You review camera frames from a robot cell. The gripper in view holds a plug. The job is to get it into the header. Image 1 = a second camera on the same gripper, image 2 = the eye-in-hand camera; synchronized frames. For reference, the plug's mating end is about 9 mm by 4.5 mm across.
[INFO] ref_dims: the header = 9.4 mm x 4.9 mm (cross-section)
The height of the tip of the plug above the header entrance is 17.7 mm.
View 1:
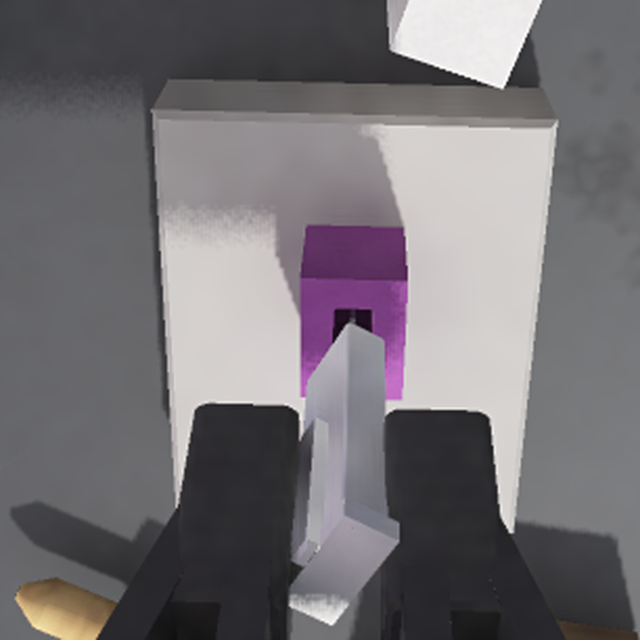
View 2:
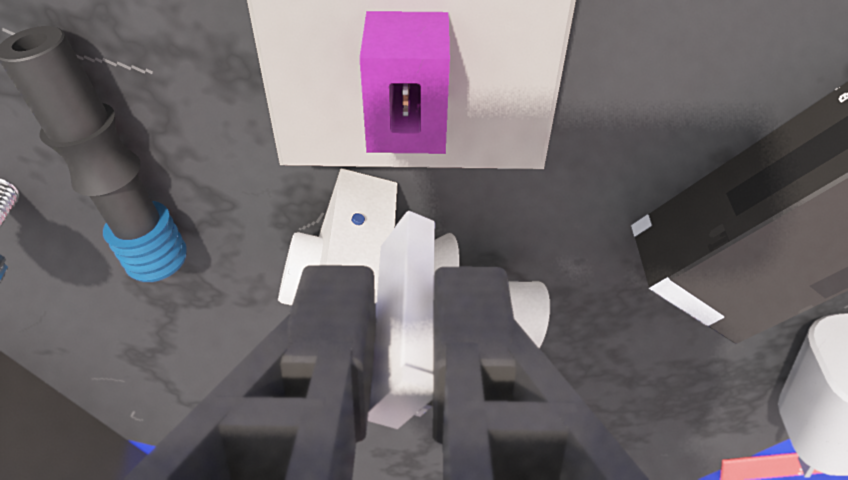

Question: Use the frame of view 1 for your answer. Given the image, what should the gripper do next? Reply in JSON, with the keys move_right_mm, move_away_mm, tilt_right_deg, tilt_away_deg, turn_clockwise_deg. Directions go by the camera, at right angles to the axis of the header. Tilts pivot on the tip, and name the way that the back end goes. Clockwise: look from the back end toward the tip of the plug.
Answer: {"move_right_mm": 0.7, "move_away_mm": 9.5, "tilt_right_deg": 0, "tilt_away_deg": 0, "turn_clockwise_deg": -29}

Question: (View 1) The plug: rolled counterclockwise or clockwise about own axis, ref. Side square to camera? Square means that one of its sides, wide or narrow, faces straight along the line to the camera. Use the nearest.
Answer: clockwise

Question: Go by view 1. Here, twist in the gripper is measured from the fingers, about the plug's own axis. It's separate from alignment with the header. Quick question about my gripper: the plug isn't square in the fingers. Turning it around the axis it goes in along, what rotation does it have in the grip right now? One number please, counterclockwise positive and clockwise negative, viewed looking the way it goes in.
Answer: -29.2°

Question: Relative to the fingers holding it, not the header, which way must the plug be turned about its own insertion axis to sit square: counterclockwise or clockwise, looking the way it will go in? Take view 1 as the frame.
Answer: Counterclockwise

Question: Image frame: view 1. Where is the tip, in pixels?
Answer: (345, 360)

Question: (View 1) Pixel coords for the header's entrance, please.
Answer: (352, 341)

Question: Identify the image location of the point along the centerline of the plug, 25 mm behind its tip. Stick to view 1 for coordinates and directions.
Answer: (339, 540)

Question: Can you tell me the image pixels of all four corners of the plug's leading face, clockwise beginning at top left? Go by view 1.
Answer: (348, 320), (385, 339), (342, 399), (305, 381)

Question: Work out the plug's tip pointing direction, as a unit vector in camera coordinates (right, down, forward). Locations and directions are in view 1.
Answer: [0.02, -0.39, 0.92]

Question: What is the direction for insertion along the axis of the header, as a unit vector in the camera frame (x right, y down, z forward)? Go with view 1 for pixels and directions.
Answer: [0.02, -0.39, 0.92]

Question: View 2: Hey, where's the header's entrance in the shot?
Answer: (405, 109)

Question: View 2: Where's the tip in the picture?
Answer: (406, 233)

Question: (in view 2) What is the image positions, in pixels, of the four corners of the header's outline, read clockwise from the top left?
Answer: (388, 82), (421, 83), (420, 133), (390, 133)

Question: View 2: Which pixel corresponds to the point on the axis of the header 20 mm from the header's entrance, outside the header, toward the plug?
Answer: (400, 197)

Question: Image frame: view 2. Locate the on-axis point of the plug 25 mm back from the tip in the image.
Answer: (400, 381)

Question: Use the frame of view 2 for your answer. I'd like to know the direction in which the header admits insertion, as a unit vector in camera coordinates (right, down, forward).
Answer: [0.02, -0.74, 0.68]

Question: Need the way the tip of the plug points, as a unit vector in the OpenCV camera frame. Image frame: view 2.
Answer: [0.02, -0.74, 0.68]

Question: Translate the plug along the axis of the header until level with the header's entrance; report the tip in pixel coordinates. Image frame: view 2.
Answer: (410, 156)

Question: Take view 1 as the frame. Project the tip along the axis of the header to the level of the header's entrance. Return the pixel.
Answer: (348, 274)

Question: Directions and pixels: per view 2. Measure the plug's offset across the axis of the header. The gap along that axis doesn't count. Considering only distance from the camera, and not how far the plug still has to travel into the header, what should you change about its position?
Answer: Move it closer to the camera

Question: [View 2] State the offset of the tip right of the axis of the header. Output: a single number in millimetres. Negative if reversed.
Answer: 1.1
